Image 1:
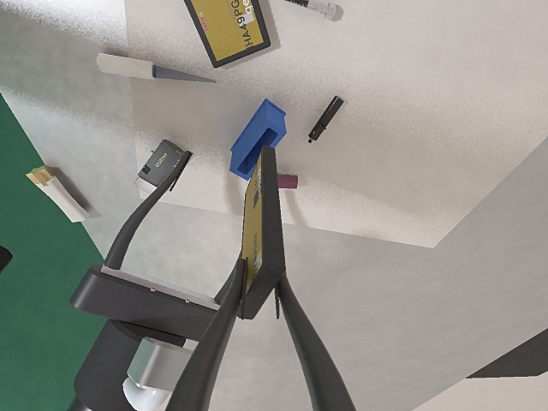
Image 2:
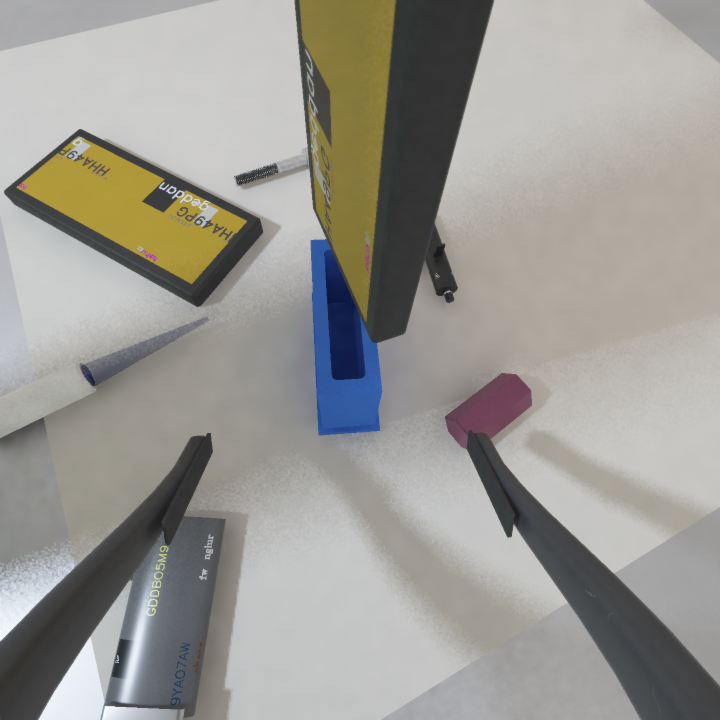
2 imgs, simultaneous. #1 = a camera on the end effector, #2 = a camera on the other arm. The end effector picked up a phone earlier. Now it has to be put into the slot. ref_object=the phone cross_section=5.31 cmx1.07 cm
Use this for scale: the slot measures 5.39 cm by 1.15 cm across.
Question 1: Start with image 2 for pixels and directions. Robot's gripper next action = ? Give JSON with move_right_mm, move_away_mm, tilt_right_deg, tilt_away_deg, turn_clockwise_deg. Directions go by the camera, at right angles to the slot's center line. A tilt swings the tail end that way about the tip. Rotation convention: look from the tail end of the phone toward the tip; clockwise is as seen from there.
{"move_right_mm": -4.0, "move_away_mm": 1.0, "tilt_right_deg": 0, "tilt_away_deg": 0, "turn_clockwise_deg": 16}
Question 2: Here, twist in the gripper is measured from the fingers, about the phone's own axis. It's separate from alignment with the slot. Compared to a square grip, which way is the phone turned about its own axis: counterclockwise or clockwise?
Clockwise
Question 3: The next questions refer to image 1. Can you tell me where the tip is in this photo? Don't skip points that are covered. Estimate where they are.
[259, 172]
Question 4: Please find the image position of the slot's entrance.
[256, 152]
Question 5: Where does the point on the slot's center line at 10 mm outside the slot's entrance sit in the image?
[256, 158]
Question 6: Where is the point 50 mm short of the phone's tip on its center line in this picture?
[259, 210]
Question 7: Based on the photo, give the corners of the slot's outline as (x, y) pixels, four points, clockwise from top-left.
[268, 126], [278, 134], [246, 175], [236, 169]
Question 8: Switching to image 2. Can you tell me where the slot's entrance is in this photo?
[343, 309]
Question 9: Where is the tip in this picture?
[356, 267]
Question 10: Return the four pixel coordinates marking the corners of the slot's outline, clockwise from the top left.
[323, 249], [353, 248], [366, 378], [331, 380]
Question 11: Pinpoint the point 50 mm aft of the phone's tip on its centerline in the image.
[362, 126]
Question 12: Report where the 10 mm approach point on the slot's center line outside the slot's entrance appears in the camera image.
[343, 295]
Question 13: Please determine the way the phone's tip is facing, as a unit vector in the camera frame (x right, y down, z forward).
[-0.03, 0.42, 0.91]
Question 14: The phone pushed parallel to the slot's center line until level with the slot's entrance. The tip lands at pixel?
[354, 312]
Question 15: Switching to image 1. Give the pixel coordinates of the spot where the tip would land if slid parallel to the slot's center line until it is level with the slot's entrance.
[259, 155]
